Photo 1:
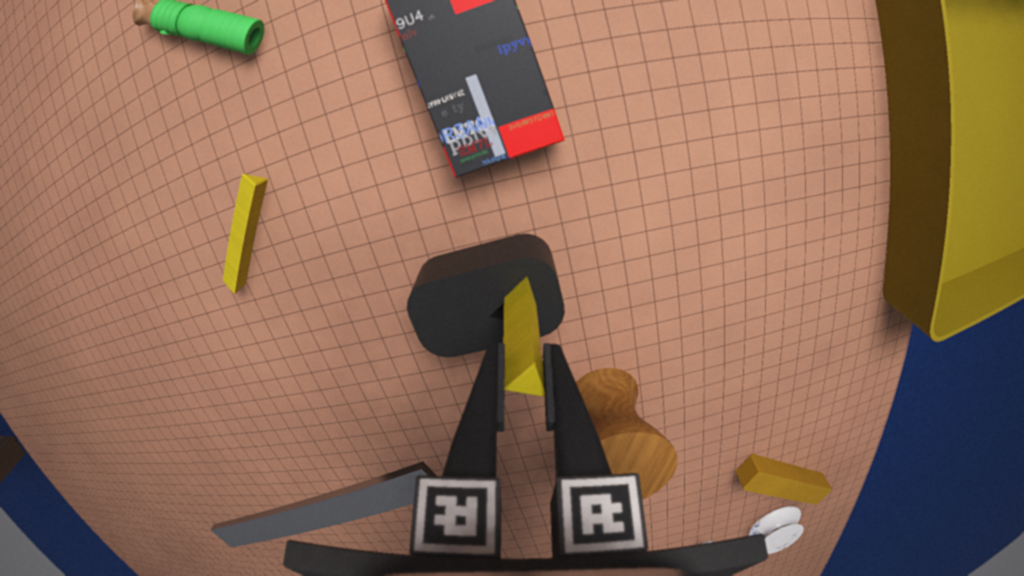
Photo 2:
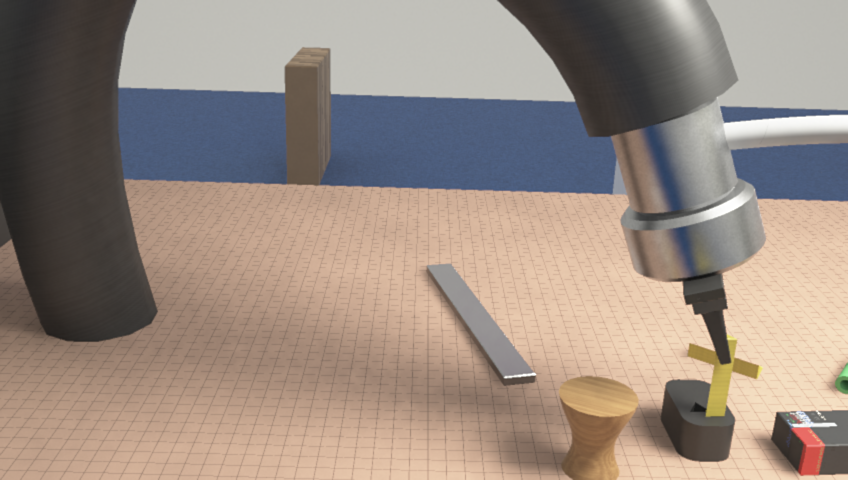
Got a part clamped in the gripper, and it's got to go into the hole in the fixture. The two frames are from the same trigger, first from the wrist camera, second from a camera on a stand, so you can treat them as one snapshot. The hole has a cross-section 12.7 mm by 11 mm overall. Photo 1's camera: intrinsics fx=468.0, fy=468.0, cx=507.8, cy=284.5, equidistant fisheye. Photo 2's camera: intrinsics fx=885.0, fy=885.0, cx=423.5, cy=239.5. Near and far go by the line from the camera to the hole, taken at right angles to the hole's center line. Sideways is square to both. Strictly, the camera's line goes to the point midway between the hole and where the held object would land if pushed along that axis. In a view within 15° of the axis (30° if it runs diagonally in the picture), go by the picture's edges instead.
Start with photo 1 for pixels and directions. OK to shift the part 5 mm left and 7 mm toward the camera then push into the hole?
Not yet. That move goes the wrong way. Move the part 5 mm left and 7 mm away from the camera. Then push it straight in.
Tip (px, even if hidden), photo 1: [522, 292]
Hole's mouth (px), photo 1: [509, 311]
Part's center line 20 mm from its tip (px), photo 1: [524, 323]
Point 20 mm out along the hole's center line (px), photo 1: [509, 344]
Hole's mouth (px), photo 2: [699, 408]
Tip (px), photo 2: [712, 414]
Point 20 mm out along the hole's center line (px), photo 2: [704, 377]
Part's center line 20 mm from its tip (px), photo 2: [718, 383]
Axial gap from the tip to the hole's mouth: 0 mm
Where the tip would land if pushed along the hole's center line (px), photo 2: [712, 414]
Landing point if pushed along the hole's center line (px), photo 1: [522, 292]
